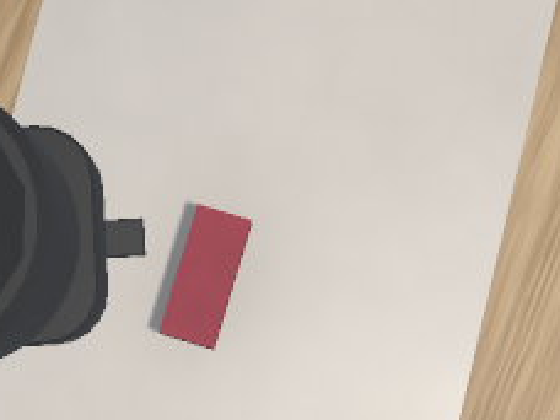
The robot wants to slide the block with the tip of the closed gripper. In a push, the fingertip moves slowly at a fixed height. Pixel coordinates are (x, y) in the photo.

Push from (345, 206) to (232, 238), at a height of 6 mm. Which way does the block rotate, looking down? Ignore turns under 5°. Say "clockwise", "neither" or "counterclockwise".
counterclockwise
